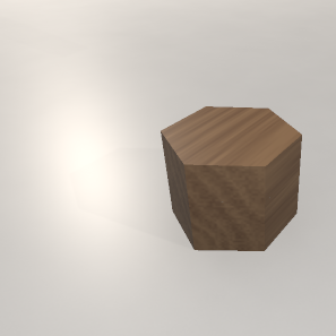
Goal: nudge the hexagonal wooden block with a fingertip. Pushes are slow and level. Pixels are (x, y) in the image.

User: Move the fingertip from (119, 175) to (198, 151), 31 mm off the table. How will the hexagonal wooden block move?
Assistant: It slides, and turns clockwise by about 25° (seen from above).
